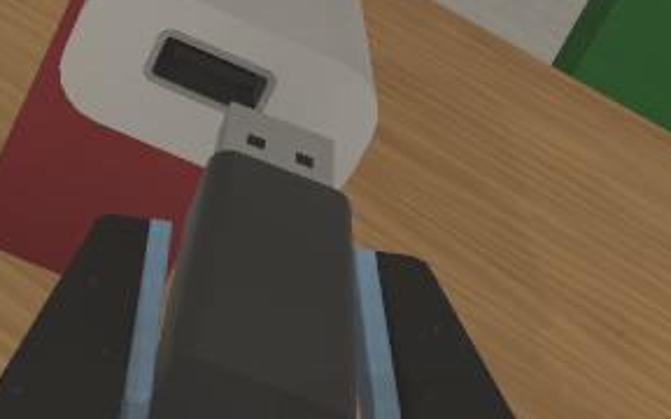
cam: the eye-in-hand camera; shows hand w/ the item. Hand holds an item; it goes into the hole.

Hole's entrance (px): [209, 76]
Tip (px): [275, 137]
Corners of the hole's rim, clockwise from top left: [168, 35], [270, 79], [251, 116], [149, 72]
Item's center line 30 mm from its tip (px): [254, 367]
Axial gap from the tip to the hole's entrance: 6 mm
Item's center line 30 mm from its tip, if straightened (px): [273, 385]
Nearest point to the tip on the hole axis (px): [206, 105]
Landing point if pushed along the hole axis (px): [276, 105]
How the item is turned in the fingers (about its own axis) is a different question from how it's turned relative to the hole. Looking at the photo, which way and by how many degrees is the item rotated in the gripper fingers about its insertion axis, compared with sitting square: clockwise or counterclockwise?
clockwise, 11°
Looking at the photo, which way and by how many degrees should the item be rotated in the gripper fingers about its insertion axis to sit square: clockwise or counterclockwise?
counterclockwise, 11°
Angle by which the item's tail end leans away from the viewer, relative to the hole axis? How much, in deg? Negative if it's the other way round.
-3
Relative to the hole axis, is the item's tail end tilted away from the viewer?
No
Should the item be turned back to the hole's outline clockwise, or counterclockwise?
clockwise
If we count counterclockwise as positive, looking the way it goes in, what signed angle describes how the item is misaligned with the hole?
5°
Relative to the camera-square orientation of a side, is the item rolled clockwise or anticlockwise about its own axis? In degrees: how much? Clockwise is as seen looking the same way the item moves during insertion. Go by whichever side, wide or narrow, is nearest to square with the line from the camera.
Clockwise, 15°
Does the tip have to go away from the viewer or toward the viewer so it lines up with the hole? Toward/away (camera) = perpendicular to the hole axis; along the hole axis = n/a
Toward
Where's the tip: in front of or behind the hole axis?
Behind
